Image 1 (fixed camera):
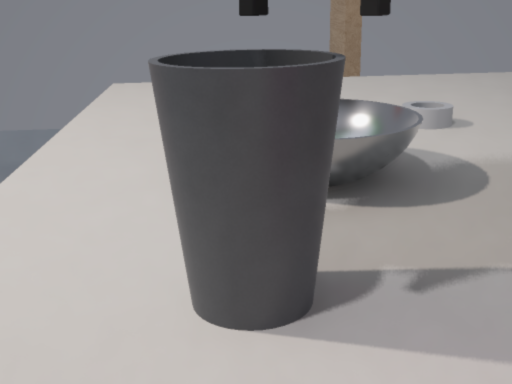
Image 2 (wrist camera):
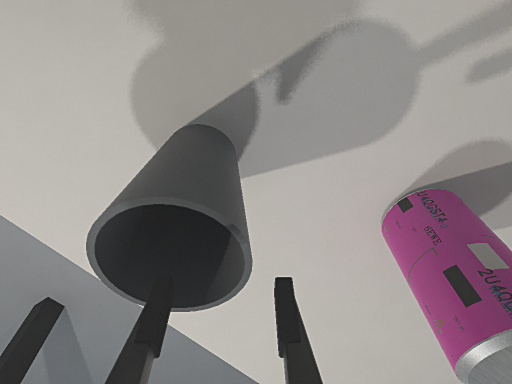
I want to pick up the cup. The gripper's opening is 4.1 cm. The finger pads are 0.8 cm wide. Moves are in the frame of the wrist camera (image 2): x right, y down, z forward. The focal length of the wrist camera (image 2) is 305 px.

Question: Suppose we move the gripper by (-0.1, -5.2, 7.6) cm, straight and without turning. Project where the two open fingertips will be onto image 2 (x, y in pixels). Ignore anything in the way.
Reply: (203, 170) and (265, 171)

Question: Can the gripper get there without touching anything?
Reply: Yes
